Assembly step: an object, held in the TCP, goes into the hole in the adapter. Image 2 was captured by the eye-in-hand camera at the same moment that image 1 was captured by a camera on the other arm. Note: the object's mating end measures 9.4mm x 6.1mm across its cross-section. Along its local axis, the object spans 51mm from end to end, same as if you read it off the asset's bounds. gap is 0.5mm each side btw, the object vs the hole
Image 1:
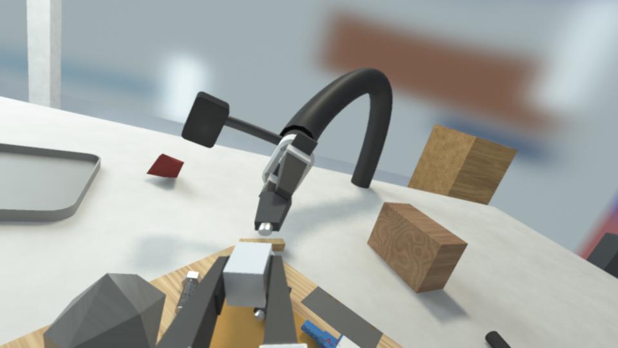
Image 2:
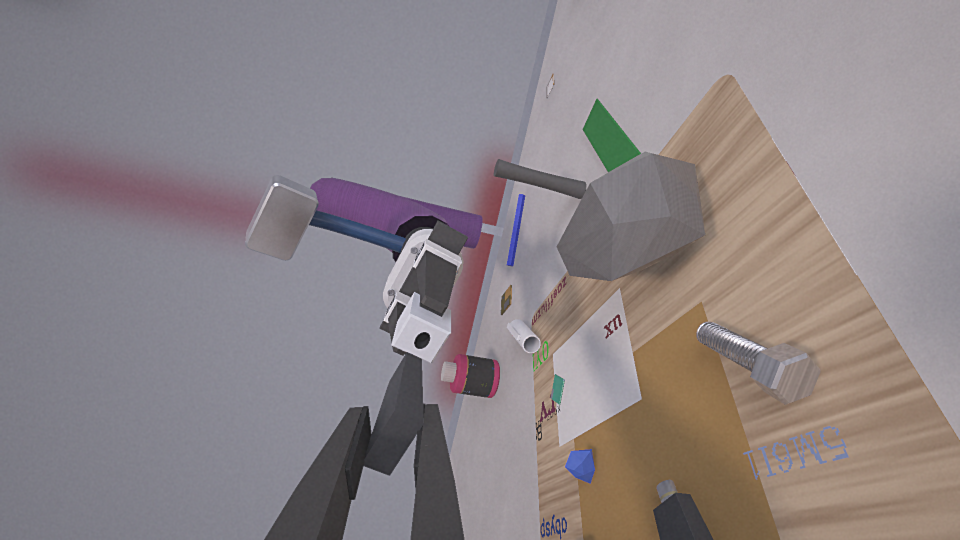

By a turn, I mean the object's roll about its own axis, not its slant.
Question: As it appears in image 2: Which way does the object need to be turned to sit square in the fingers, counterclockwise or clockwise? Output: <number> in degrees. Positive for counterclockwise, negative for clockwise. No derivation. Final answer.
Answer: 30.5
